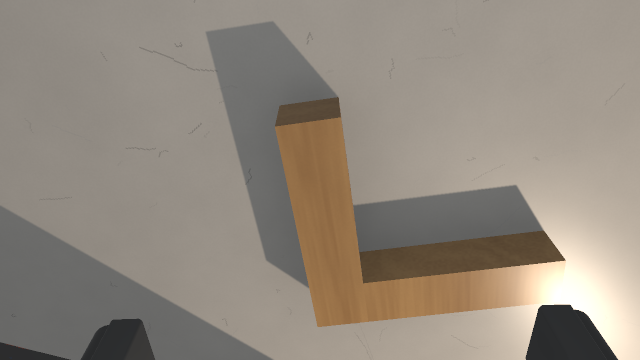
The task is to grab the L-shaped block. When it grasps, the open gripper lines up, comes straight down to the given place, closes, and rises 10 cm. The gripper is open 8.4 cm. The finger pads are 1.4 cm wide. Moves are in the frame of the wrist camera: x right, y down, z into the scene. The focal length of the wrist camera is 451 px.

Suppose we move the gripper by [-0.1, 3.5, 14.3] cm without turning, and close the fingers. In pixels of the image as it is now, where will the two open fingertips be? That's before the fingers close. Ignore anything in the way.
[248, 312] and [404, 306]

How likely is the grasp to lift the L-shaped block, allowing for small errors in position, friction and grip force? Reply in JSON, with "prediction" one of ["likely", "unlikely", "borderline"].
{"prediction": "unlikely"}

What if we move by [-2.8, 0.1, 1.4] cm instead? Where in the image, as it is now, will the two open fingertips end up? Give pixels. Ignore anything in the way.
[64, 329] and [394, 319]

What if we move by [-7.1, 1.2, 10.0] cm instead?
[76, 289] and [264, 282]

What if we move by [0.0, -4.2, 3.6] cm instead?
[196, 163] and [474, 151]
